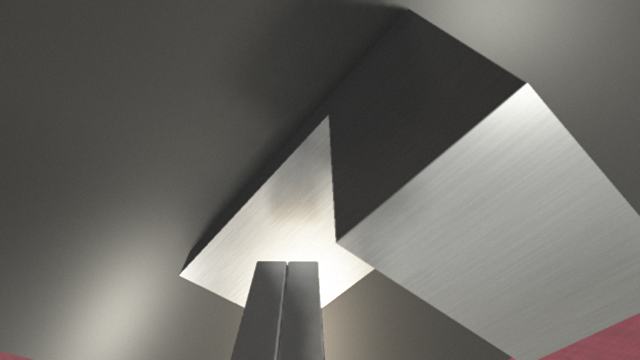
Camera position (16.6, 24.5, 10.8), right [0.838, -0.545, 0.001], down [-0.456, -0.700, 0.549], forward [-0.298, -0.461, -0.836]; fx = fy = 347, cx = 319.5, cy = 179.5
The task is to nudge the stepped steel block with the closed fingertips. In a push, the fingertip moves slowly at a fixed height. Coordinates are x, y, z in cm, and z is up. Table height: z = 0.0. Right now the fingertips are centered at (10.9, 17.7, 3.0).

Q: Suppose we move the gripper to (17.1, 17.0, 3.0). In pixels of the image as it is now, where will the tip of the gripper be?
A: (480, 207)

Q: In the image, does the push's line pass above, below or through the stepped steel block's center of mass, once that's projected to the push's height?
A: Below it

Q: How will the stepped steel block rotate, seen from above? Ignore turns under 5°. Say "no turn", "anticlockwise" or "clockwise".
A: anticlockwise

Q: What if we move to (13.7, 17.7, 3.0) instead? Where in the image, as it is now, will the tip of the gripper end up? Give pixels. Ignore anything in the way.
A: (362, 241)

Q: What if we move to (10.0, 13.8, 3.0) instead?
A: (328, 342)
